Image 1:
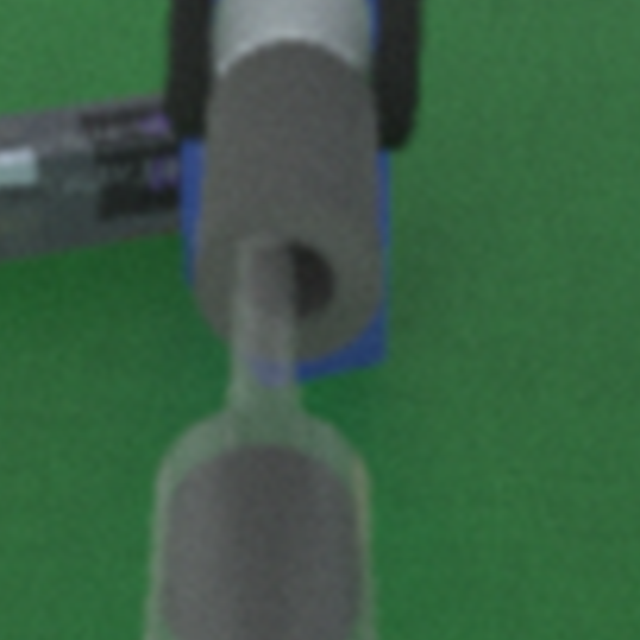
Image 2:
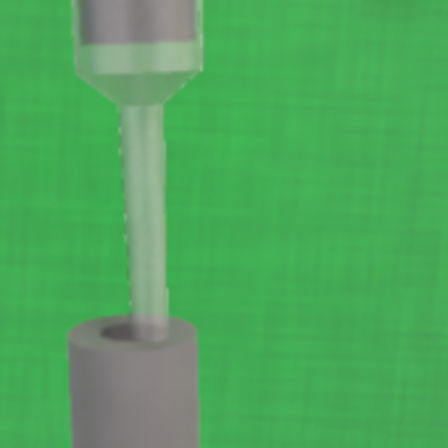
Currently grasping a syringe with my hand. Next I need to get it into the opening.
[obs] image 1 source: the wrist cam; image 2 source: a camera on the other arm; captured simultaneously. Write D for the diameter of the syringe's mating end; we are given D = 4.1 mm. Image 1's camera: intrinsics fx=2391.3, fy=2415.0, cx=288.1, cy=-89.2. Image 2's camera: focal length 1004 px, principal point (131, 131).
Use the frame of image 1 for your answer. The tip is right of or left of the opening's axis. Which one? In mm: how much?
left, 2 mm
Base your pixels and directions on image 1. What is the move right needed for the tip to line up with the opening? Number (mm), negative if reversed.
2
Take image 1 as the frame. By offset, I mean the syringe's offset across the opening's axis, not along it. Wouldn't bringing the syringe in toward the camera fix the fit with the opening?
No
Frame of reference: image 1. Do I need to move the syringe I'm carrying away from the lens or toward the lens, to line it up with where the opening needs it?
I need to move it away from the lens.
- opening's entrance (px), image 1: (289, 282)
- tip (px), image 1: (265, 254)
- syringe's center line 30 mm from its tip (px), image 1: (261, 563)
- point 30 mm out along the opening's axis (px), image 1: (284, 595)
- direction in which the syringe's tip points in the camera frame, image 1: [0.00, -0.40, 0.92]
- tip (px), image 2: (149, 336)
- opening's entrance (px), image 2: (131, 331)
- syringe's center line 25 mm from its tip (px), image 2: (138, 62)
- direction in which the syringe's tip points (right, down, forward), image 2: [0.04, 0.99, 0.10]
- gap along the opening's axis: 0 mm
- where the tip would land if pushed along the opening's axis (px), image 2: (149, 338)
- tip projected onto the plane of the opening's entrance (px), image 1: (265, 252)
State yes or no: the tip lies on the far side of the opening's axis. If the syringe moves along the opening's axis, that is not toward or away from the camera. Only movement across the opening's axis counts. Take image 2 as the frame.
no
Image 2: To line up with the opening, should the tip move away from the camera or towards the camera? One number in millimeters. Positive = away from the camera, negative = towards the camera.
2
